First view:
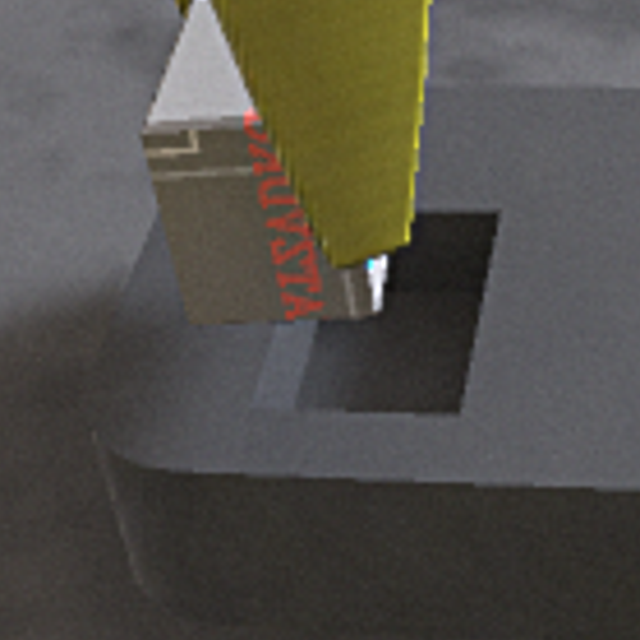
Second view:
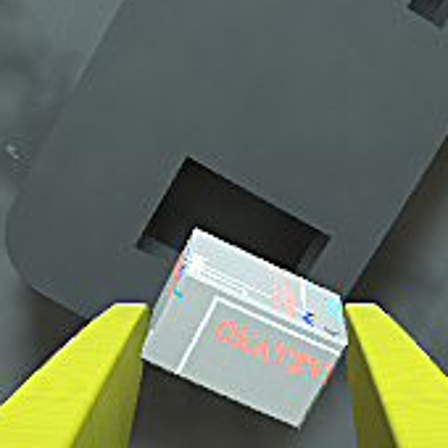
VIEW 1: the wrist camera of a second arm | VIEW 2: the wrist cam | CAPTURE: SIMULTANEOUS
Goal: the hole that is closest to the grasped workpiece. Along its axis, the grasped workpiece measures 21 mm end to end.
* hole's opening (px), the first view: [381, 304]
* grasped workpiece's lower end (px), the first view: [305, 231]
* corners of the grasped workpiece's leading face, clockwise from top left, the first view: [247, 156], [402, 146], [371, 317], [198, 325]
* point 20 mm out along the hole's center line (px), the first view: [357, 133]
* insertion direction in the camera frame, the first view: [0.06, 0.73, 0.68]
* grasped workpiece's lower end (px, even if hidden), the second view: [246, 302]
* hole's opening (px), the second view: [232, 242]
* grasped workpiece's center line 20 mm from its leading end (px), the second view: [243, 351]
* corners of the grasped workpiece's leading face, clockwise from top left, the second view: [196, 231], [334, 296], [293, 368], [158, 307]
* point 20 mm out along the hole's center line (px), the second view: [233, 278]
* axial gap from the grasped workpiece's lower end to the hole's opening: 12.9 mm
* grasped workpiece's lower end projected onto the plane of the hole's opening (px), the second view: [244, 277]
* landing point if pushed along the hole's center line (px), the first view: [323, 339]
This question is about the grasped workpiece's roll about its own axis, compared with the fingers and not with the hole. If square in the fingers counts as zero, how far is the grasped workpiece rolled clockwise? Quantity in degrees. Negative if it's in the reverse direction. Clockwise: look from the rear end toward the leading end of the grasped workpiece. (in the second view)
27
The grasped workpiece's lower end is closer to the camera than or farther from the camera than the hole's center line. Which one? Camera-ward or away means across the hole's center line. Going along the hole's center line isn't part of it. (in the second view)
farther
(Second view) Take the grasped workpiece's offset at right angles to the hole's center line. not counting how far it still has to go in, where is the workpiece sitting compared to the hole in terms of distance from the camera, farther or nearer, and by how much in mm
farther, 6.8 mm
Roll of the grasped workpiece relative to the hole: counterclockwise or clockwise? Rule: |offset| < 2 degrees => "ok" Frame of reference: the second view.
counterclockwise
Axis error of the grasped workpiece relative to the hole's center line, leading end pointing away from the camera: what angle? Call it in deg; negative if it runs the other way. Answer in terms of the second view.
-1
